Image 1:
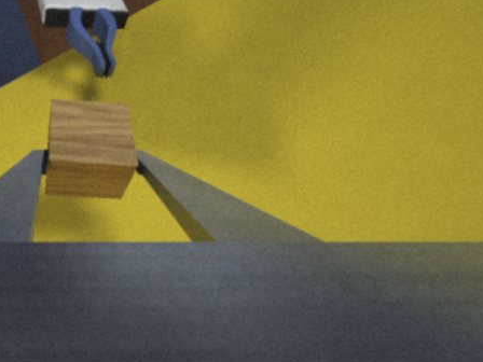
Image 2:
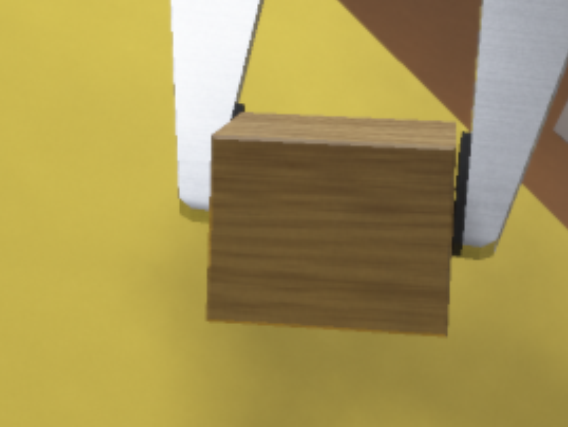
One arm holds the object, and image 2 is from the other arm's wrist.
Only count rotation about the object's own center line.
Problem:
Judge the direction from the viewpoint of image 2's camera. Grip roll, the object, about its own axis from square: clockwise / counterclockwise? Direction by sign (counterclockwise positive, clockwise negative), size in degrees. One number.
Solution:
+5

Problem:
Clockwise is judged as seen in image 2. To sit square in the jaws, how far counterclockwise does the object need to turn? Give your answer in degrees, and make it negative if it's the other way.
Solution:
-5

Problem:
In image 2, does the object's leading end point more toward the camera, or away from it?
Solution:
Toward

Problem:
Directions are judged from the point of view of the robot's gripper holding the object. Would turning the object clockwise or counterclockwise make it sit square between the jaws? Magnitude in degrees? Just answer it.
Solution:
Counterclockwise, 5°

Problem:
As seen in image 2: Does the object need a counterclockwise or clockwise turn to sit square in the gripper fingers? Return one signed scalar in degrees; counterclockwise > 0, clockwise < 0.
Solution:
-5
